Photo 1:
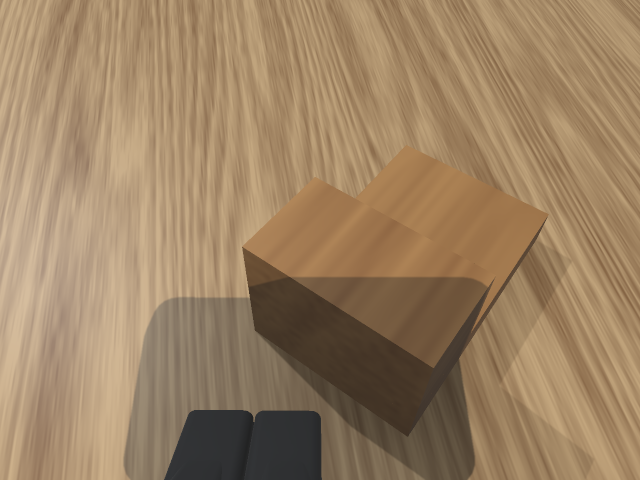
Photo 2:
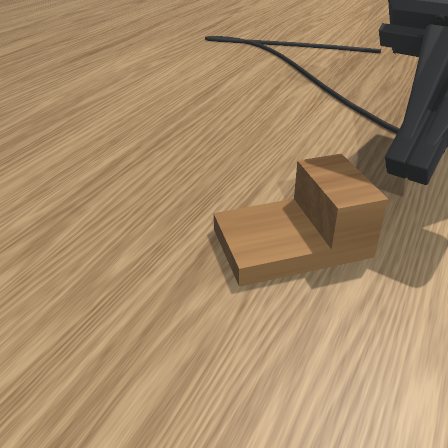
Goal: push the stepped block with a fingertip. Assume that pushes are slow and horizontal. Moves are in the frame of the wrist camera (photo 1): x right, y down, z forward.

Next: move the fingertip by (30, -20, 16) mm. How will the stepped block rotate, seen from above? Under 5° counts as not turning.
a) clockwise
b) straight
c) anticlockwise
c

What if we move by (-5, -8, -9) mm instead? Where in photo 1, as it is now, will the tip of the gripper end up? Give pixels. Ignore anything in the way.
(216, 424)

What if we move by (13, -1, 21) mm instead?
(327, 413)

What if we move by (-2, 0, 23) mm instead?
(256, 416)

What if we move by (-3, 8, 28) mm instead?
(254, 447)

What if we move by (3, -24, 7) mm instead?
(277, 313)
